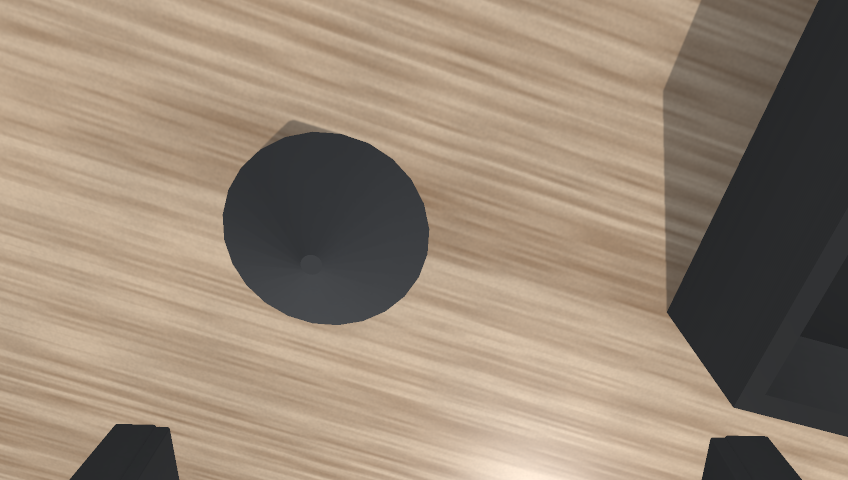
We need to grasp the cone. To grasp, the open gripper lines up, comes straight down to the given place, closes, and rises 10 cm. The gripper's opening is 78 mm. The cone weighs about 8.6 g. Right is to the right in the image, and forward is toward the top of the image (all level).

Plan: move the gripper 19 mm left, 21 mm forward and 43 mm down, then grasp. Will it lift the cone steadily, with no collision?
No.

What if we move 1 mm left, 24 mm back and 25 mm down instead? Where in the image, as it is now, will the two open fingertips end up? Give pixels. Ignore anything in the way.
(240, 470) and (629, 478)

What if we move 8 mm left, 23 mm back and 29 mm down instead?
(214, 449) and (590, 457)
